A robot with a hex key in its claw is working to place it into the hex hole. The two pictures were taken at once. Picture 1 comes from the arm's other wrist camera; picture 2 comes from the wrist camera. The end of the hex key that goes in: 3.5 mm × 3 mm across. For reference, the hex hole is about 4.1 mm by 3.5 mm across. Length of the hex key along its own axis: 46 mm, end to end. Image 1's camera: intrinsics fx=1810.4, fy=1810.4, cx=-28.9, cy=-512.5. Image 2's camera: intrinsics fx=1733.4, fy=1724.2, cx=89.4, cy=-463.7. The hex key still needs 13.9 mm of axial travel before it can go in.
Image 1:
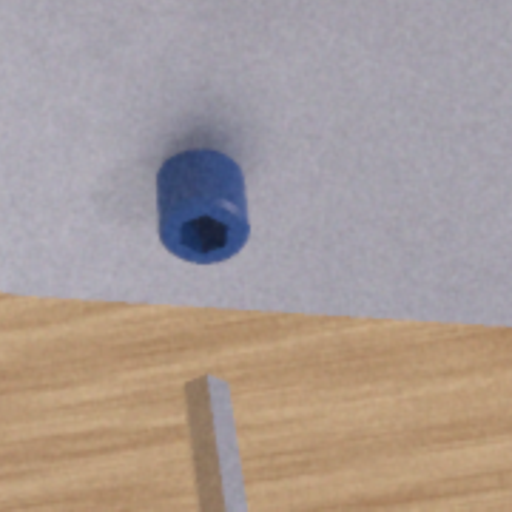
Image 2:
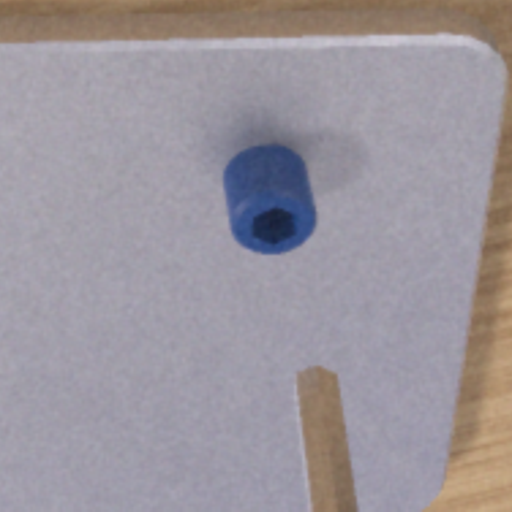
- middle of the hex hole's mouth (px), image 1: (204, 234)
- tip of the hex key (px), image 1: (205, 389)
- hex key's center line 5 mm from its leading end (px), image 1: (214, 454)
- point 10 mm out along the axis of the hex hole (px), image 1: (212, 345)
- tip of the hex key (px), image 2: (315, 379)
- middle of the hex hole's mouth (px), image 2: (274, 226)
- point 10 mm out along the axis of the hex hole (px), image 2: (295, 331)
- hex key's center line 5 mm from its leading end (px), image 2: (323, 441)
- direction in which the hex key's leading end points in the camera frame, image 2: [0.00, -0.41, 0.91]
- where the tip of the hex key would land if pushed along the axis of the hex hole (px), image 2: (284, 228)
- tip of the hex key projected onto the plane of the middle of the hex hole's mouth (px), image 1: (194, 230)

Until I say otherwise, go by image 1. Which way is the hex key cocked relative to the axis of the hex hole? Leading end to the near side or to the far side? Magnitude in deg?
near side, 0.4°

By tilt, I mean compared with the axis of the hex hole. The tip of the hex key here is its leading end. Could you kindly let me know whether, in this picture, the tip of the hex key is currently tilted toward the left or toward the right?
The tip is tilted toward the left.
